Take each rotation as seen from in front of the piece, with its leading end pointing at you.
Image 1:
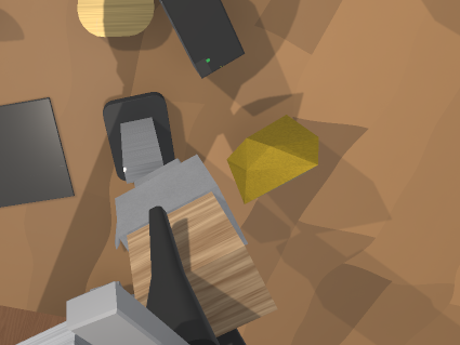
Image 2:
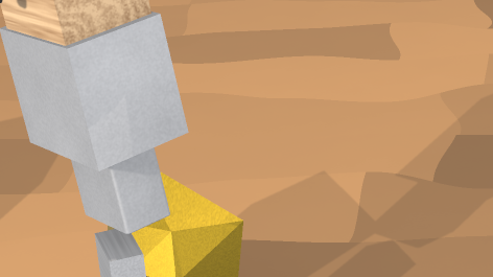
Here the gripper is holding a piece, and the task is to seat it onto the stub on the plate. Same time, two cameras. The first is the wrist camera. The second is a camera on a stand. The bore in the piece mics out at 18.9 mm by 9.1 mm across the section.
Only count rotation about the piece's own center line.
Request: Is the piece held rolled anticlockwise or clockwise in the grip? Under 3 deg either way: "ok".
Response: Anticlockwise

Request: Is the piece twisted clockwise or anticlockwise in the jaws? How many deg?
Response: Anticlockwise, 5.0 deg
